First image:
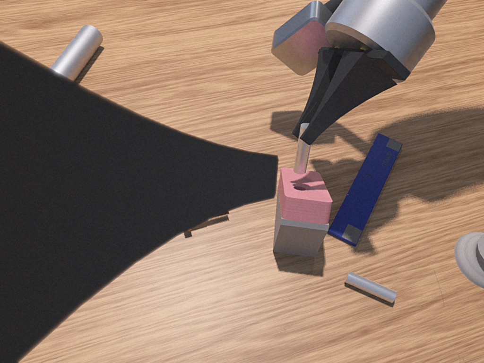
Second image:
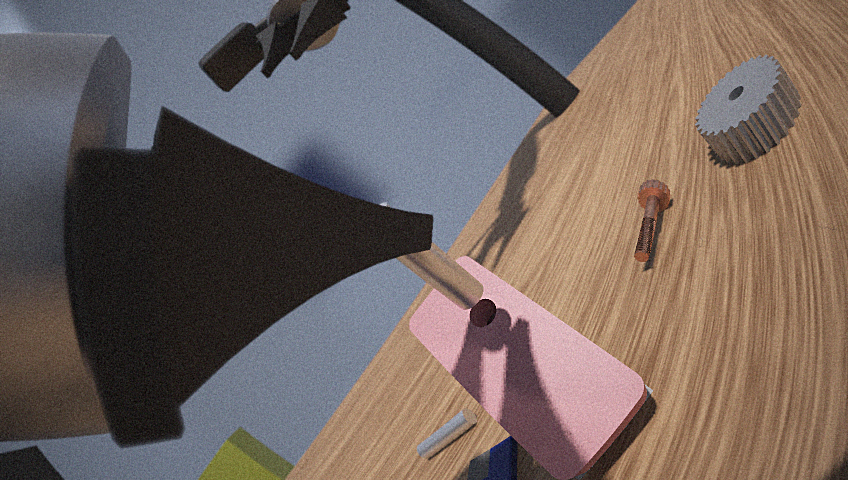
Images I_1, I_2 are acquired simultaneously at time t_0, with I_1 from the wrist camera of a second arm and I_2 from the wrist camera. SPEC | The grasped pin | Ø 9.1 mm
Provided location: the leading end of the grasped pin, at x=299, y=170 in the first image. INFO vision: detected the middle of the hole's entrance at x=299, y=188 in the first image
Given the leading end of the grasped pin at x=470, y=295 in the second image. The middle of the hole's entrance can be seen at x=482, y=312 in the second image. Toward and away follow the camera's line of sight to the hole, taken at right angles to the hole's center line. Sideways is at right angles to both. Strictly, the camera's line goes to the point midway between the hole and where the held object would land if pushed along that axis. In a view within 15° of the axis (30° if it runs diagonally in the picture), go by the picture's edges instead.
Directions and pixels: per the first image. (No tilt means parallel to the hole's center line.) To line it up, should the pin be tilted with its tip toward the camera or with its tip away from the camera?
Tilt it 17° with its tip toward the camera.
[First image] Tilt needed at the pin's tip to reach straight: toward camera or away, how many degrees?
Toward, 17°
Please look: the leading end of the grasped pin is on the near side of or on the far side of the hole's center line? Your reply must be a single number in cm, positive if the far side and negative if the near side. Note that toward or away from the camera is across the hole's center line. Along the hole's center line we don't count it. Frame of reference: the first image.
0.1
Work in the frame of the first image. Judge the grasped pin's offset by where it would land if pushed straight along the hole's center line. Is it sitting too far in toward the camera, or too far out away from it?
Too far out away from it
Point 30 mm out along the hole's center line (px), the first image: x=306, y=147
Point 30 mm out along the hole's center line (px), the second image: x=425, y=273
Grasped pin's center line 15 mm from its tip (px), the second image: x=433, y=265
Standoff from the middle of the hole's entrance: 1.2 cm
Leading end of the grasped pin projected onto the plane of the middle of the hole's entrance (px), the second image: x=490, y=310
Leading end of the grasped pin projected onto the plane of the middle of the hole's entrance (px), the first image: x=296, y=187
